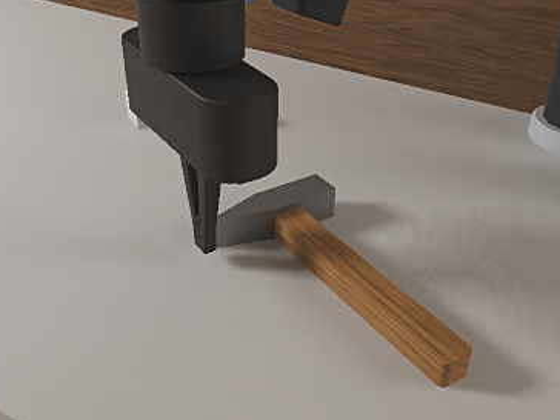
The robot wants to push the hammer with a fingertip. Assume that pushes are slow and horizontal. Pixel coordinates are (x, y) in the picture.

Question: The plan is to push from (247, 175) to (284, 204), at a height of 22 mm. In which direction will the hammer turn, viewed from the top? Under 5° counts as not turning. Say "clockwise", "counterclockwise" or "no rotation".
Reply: no rotation
